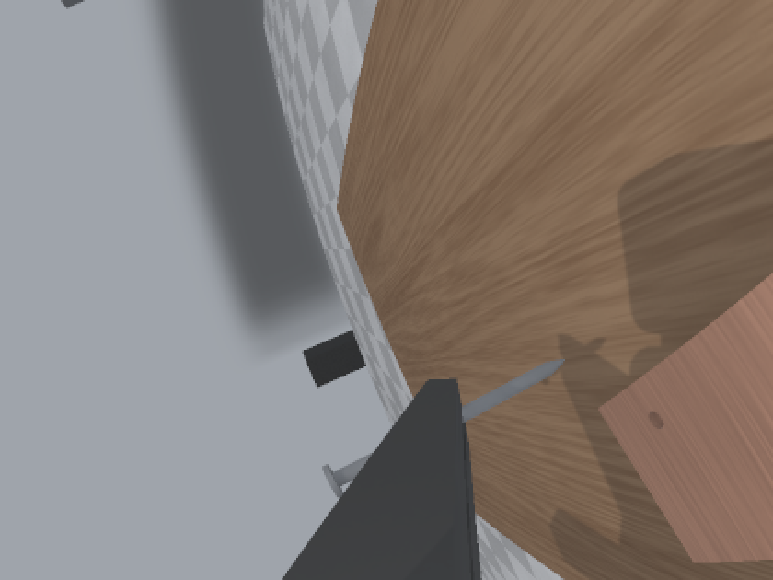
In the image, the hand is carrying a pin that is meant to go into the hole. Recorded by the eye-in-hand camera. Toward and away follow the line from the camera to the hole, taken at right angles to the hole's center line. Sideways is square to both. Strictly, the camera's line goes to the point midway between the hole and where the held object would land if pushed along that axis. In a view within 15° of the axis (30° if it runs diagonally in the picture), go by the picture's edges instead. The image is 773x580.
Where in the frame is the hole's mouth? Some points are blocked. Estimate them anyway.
(655, 420)
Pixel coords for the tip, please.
(564, 359)
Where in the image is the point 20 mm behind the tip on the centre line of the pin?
(474, 408)
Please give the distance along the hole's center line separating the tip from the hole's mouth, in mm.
2 mm
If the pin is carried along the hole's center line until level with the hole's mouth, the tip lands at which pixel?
(572, 355)
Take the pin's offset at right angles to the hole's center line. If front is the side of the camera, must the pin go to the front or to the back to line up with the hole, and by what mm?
To the front, 13 mm.
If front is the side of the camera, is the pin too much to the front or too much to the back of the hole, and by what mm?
Too much to the back, 13 mm.
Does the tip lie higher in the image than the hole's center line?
Yes
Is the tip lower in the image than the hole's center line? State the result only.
No
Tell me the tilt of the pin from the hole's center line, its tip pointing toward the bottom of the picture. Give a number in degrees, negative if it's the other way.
-1
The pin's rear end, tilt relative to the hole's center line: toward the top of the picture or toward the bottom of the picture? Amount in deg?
Down, 1 deg
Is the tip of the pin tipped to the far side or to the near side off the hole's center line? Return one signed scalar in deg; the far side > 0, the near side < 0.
-1
